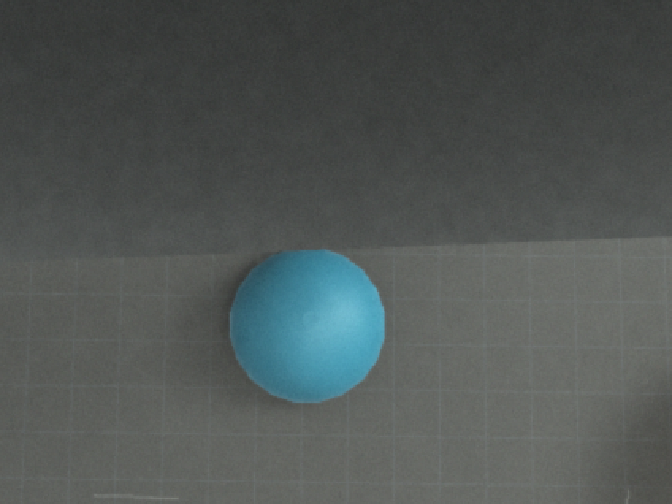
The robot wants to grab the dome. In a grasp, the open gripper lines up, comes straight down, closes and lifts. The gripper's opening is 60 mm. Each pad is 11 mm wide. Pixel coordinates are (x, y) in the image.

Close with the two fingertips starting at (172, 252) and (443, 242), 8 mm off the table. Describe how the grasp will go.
It slips out as the fingers close.
